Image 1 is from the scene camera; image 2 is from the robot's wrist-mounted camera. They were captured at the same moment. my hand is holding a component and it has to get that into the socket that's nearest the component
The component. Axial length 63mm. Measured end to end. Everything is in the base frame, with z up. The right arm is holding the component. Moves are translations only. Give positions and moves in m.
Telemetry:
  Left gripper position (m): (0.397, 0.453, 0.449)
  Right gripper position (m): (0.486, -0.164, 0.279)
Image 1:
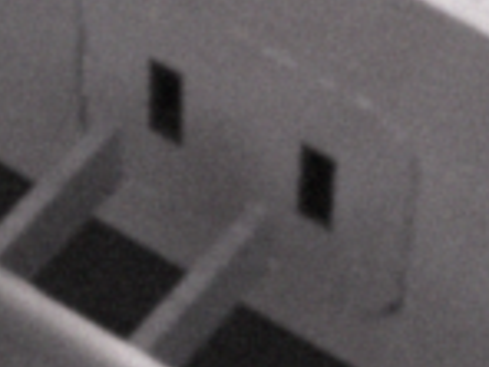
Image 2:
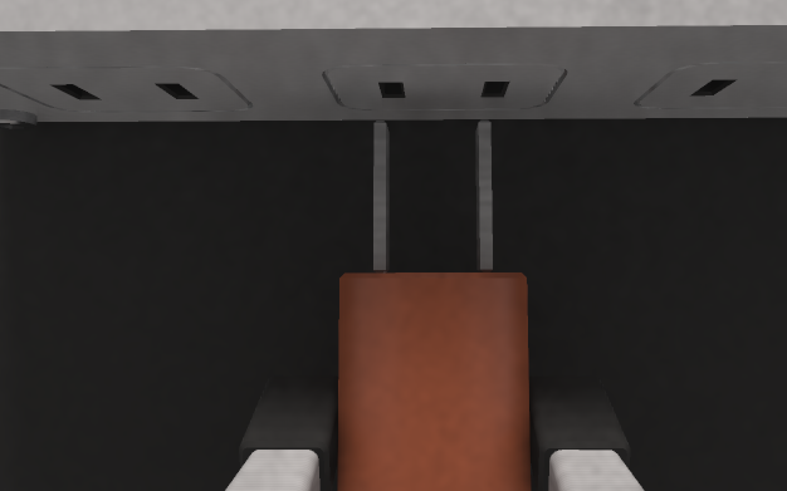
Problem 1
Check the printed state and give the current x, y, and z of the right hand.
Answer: (0.486, -0.164, 0.279)
